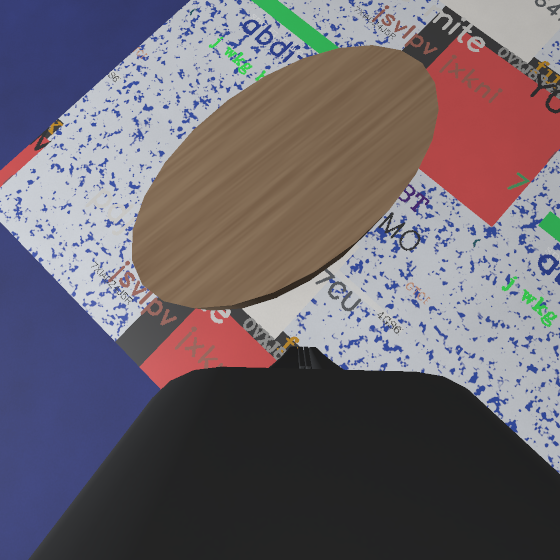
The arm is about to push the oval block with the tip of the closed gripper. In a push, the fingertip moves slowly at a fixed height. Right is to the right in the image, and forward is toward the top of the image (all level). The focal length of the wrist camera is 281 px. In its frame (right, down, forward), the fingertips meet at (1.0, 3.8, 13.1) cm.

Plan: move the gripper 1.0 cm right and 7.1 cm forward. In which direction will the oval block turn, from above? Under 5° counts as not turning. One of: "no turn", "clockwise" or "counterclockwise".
counterclockwise

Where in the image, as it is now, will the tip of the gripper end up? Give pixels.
(321, 215)

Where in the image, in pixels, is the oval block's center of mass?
(288, 184)
